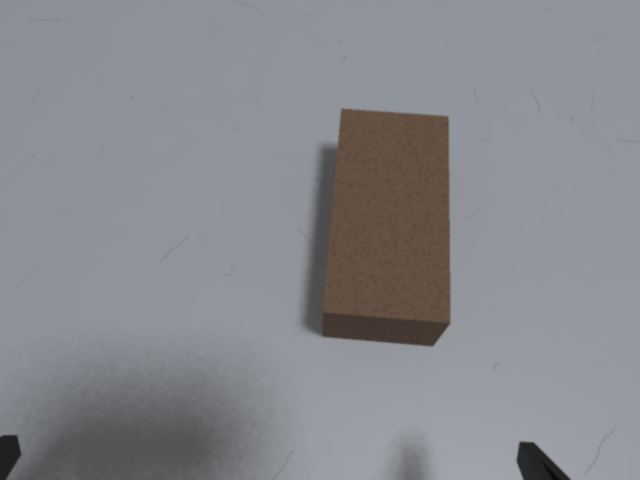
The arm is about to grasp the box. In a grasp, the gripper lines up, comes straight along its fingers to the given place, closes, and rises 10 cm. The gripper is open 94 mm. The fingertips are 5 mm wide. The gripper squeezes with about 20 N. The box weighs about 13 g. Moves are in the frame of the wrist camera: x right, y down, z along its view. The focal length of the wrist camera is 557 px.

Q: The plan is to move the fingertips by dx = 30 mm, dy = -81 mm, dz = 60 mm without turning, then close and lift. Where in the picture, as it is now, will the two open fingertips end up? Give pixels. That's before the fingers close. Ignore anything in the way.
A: (230, 96) and (548, 99)

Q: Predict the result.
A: The fingers miss it, and close on air.

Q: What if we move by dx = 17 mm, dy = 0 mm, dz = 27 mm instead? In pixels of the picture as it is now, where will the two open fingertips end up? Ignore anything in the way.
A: (151, 402) and (547, 407)
